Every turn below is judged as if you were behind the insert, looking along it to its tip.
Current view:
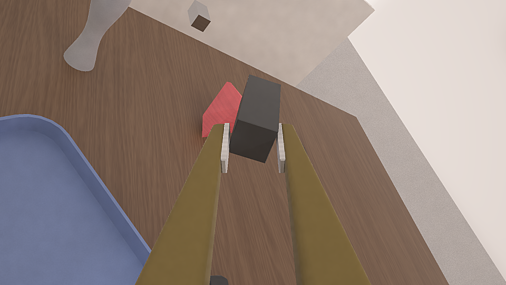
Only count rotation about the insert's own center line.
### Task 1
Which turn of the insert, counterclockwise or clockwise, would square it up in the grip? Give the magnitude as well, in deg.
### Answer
Counterclockwise, 17°
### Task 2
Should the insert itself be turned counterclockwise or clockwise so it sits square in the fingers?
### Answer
Counterclockwise
